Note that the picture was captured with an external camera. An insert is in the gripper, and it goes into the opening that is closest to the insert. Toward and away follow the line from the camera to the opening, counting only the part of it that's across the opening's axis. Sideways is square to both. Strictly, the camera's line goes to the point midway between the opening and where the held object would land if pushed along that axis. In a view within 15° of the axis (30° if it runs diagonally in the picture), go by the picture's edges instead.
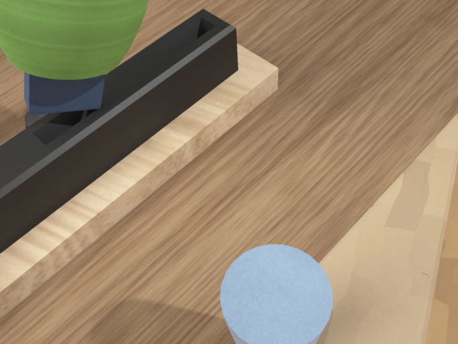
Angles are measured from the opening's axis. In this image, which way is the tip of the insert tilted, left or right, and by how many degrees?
Left, 21 degrees
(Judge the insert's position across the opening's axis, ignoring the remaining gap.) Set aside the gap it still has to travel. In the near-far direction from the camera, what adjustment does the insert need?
Move it nearer the camera.
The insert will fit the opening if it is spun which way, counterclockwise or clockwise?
counterclockwise
